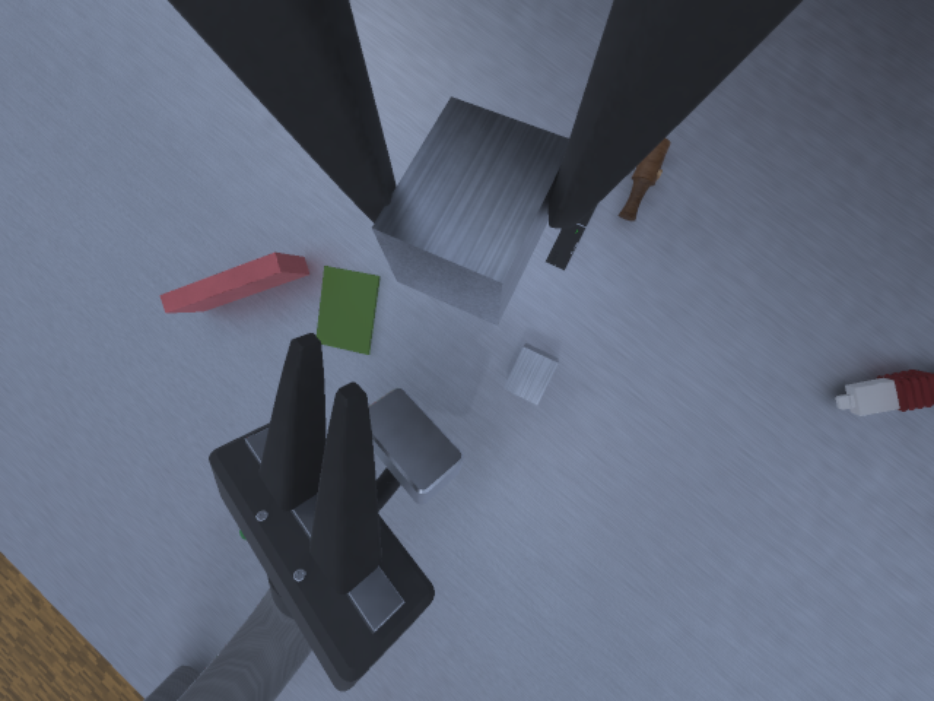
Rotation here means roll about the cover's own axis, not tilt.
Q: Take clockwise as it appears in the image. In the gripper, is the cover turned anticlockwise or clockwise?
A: clockwise
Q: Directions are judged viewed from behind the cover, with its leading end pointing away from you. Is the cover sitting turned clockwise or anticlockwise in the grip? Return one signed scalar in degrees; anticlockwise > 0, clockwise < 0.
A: -26
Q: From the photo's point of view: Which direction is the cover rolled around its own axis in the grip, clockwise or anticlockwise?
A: clockwise
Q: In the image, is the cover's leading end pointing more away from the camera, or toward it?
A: away
